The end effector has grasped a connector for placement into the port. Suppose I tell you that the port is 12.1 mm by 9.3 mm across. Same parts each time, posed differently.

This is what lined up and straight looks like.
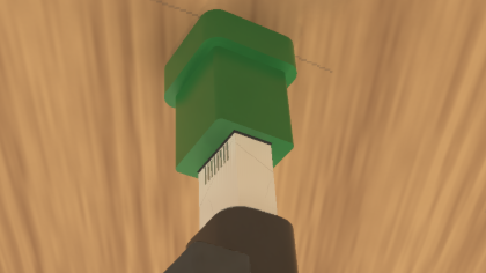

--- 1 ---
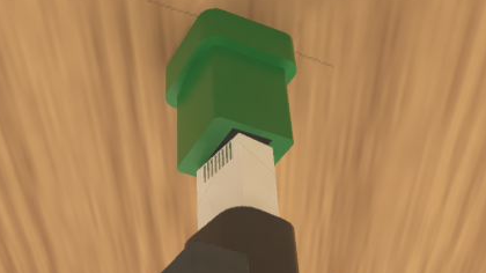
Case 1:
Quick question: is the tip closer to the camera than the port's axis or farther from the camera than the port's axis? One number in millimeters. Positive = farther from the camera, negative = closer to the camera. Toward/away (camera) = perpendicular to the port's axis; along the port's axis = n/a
0

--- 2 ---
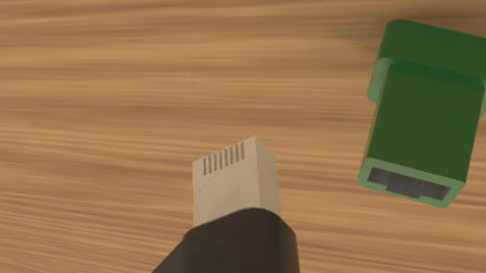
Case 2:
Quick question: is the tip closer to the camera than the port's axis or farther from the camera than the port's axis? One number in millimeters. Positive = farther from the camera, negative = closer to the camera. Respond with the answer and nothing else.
1

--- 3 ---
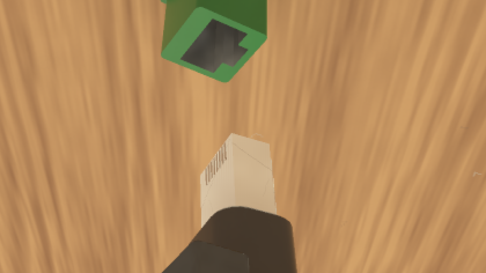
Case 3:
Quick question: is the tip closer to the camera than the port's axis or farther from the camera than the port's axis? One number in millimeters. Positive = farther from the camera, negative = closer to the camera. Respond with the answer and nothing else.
0
